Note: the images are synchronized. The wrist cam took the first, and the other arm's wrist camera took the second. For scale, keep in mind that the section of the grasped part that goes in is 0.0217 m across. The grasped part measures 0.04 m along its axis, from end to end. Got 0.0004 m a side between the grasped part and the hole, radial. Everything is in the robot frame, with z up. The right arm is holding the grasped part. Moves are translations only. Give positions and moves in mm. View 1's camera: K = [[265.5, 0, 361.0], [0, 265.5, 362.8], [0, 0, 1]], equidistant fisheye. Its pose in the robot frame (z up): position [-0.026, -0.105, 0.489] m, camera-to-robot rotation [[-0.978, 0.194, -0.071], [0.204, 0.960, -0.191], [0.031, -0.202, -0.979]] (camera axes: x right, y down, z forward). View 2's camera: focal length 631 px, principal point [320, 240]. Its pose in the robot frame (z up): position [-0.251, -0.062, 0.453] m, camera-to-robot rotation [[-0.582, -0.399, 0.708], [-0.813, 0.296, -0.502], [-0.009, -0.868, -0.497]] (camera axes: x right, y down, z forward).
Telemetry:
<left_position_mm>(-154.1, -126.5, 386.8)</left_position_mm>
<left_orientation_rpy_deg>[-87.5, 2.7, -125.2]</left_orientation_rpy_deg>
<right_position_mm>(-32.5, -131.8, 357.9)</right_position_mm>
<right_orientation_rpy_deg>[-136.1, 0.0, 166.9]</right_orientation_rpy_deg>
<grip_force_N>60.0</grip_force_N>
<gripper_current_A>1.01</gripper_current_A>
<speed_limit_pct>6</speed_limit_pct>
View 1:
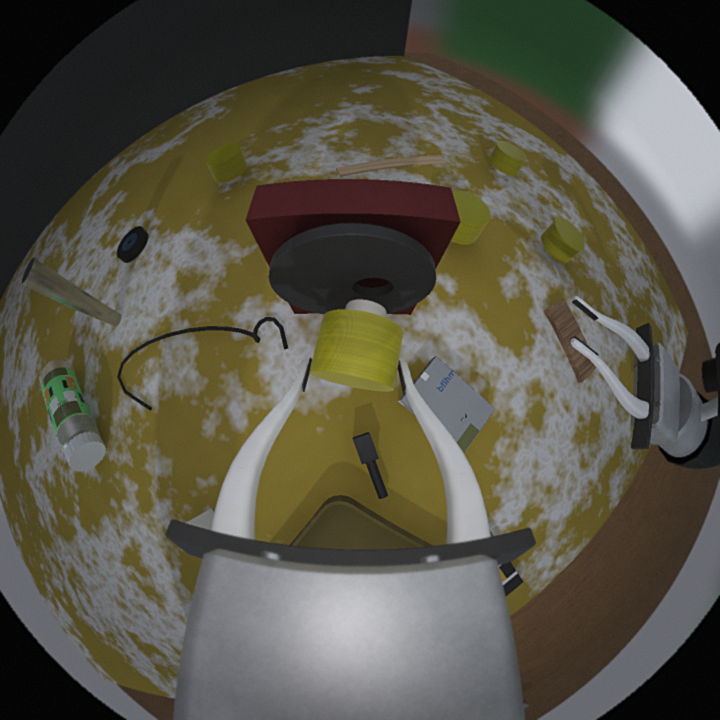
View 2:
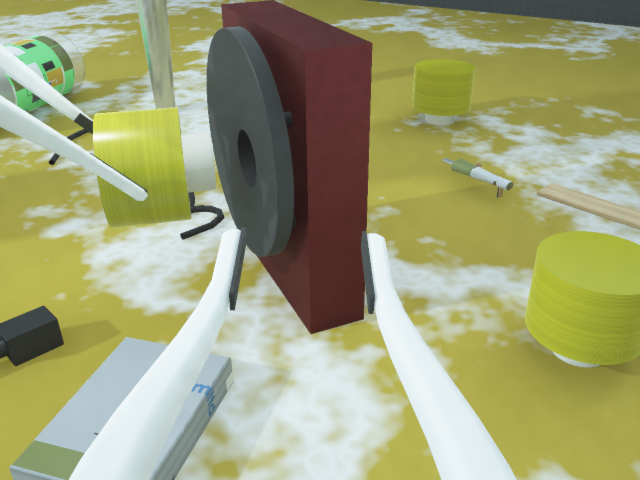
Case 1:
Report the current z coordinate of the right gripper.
357.9
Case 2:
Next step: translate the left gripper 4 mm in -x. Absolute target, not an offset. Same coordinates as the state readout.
(-158.1, -126.5, 386.8)
